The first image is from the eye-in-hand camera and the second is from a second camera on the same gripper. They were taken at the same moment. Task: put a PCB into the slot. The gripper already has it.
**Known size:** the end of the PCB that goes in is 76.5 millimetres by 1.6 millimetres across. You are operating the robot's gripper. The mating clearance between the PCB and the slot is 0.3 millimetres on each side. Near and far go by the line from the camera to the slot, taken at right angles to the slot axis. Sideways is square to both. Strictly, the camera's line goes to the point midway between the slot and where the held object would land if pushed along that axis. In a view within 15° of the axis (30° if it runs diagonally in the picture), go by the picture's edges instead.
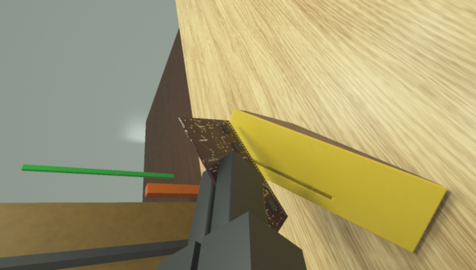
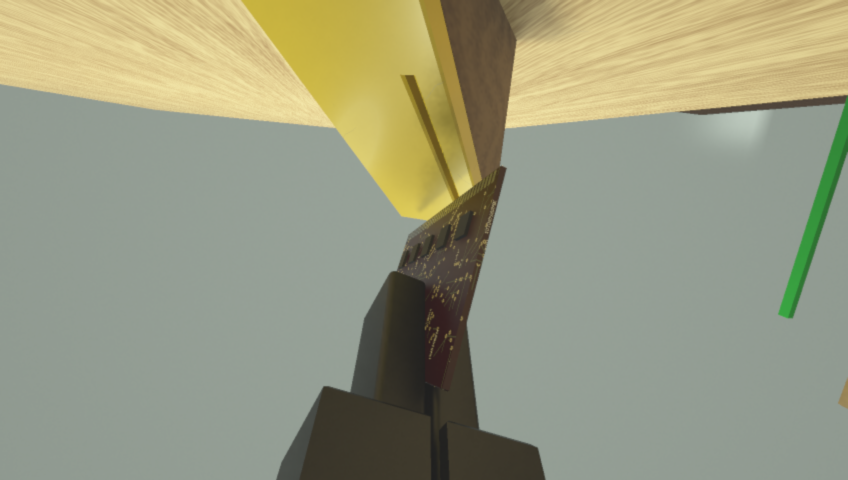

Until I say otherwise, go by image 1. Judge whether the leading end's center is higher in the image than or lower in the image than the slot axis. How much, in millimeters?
higher, 9.8 mm

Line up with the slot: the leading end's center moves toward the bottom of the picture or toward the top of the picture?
down

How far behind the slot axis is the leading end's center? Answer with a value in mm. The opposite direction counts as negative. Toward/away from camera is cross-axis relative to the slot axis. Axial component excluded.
7.9

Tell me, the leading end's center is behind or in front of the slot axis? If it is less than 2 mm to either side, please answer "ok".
behind

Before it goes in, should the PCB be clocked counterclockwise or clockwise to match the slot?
counterclockwise

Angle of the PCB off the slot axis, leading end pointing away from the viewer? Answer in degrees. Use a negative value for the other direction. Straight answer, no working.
2

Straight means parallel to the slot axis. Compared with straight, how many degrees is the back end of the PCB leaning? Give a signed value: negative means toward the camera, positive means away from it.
-2°
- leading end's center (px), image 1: (255, 165)
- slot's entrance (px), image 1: (275, 171)
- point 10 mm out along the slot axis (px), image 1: (271, 174)
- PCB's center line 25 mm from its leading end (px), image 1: (240, 172)
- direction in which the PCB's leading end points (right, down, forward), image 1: [0.44, -0.02, 0.90]
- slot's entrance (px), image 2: (444, 168)
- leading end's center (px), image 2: (444, 209)
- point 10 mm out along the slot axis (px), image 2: (435, 197)
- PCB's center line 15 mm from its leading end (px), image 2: (431, 250)
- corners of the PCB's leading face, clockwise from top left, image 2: (410, 233), (498, 167), (503, 169), (413, 234)
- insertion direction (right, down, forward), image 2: [0.26, -0.92, 0.30]
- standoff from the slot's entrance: 8.4 mm
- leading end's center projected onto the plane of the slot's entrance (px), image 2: (450, 187)
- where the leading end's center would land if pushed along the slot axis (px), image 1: (260, 164)

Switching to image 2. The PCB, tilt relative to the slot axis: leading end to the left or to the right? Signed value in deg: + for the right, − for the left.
1

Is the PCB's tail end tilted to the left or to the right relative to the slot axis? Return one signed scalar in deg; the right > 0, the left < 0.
-1
